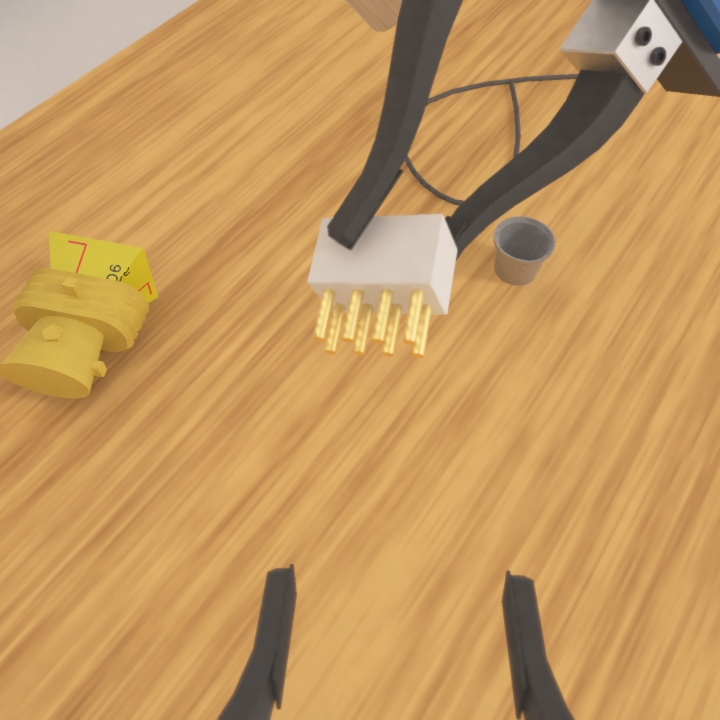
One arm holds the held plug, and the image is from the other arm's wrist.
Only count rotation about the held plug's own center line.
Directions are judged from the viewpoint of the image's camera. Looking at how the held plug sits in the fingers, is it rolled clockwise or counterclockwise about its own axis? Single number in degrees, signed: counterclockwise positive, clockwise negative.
-27

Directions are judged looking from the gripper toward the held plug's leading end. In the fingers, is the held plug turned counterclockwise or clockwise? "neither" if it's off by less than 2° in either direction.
Counterclockwise

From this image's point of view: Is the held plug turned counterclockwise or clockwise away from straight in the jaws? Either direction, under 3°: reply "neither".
Clockwise

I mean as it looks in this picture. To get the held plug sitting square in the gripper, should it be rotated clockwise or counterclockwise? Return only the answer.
Counterclockwise
